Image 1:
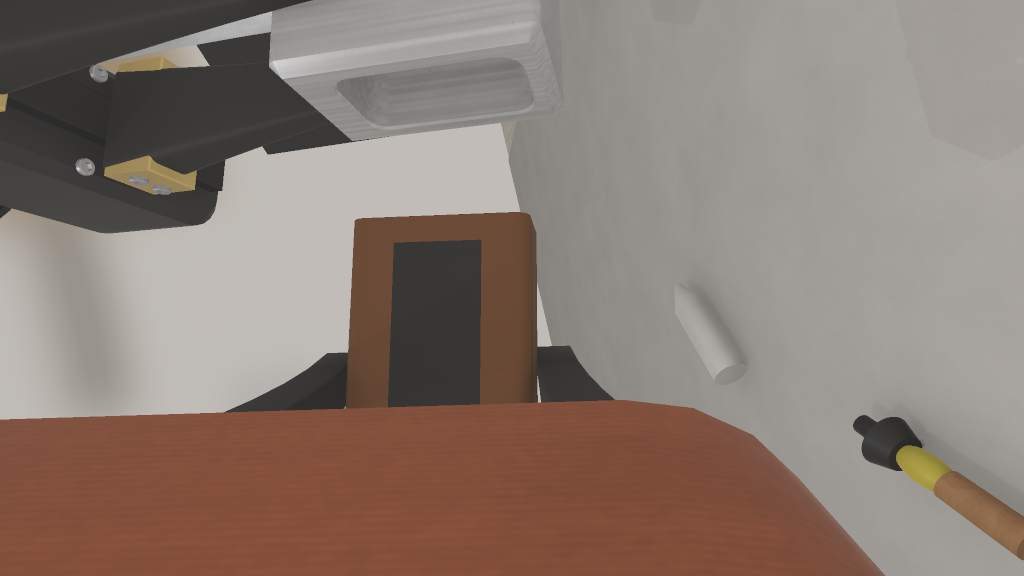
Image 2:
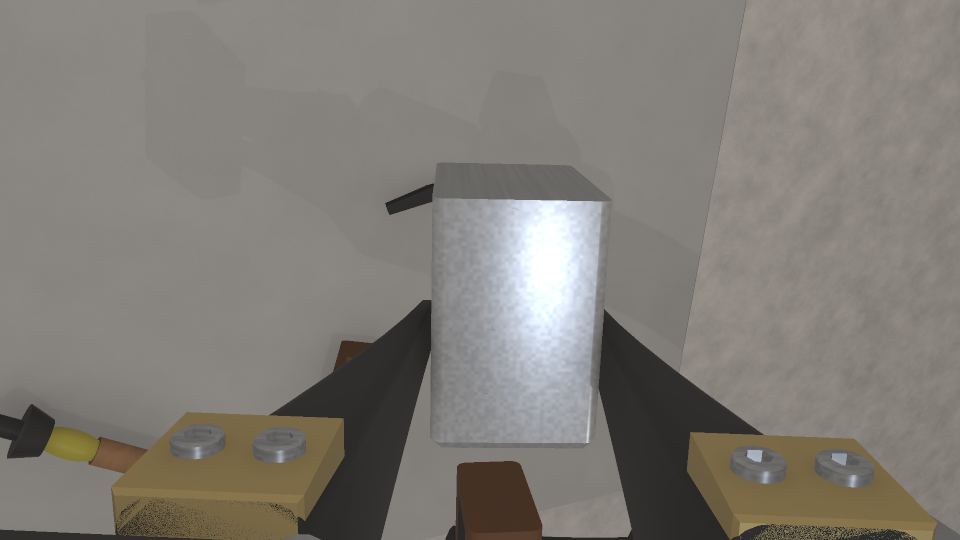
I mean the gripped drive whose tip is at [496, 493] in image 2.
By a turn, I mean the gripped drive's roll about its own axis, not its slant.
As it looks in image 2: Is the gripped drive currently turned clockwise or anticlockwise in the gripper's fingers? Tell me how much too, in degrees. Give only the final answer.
Clockwise, 8 degrees

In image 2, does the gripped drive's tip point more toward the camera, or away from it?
Toward

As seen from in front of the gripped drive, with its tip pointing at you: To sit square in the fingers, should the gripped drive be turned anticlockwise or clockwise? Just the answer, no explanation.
Anticlockwise
